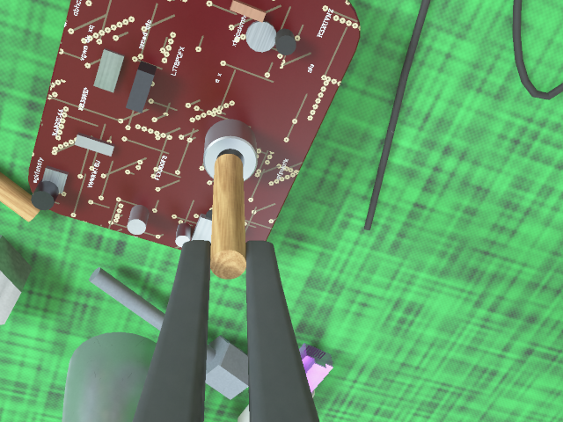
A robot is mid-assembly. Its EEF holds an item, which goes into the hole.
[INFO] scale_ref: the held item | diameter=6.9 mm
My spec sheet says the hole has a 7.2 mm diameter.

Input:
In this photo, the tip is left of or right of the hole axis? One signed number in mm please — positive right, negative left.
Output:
-0.4
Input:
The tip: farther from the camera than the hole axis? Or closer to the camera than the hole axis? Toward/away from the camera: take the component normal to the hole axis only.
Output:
Closer
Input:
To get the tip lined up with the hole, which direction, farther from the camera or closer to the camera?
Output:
Farther
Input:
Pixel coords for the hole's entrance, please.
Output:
(230, 161)
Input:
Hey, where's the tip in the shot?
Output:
(228, 166)
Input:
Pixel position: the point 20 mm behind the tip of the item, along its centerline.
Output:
(228, 209)
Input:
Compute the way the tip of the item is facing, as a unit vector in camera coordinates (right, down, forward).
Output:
[-0.07, -0.52, 0.85]
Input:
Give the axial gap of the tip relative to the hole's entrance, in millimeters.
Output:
7.2
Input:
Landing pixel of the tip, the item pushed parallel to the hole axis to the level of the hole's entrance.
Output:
(228, 153)
